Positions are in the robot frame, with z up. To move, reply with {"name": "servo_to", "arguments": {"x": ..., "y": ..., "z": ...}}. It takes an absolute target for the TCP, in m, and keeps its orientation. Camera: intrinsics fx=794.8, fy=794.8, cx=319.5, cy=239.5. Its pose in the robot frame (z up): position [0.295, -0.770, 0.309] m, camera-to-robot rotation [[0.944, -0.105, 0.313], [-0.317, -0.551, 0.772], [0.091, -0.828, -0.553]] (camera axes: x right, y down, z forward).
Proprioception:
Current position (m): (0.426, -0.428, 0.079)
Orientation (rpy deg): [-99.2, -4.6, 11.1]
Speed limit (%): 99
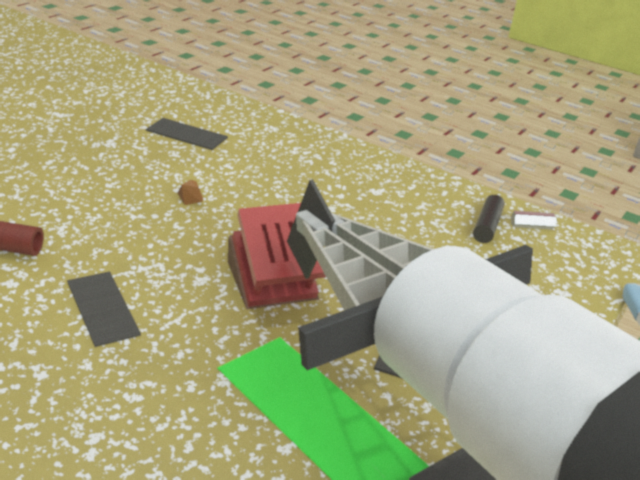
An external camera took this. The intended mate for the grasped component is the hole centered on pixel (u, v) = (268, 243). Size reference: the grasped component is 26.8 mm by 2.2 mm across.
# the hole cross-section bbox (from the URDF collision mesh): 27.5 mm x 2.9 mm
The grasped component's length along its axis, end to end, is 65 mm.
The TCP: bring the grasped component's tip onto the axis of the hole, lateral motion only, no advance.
{"name": "servo_to", "arguments": {"x": 0.414, "y": -0.410, "z": 0.087}}

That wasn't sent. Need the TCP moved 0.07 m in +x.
{"name": "servo_to", "arguments": {"x": 0.496, "y": -0.428, "z": 0.079}}
